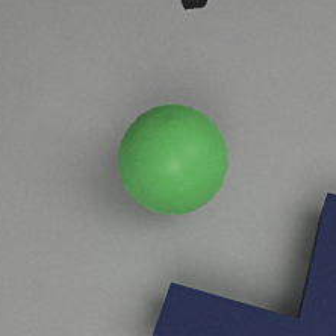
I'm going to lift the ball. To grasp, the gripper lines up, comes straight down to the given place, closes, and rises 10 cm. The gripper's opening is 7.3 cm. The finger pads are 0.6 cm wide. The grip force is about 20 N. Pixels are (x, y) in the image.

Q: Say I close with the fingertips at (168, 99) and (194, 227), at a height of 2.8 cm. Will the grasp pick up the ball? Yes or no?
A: Yes
